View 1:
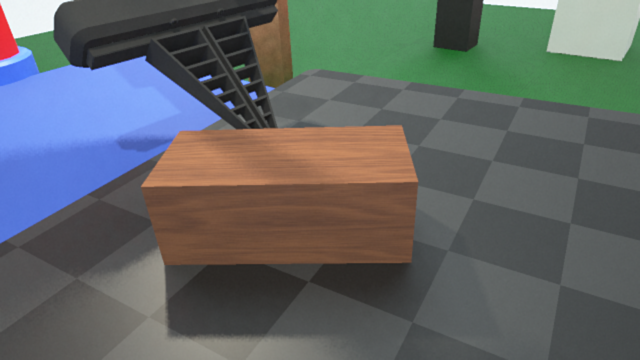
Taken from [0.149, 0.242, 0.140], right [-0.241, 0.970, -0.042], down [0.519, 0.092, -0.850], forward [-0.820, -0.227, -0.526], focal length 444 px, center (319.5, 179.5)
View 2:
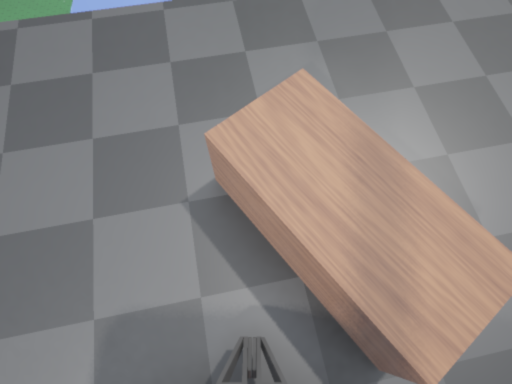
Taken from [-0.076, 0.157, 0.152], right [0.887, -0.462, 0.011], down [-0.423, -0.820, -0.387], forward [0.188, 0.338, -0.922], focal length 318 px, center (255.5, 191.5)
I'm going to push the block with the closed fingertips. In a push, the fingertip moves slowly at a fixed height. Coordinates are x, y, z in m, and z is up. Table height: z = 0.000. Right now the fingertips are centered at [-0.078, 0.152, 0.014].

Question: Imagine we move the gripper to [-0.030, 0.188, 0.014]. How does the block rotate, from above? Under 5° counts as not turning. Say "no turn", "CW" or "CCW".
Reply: CW

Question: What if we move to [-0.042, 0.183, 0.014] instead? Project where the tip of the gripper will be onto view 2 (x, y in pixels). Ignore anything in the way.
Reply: [291, 231]
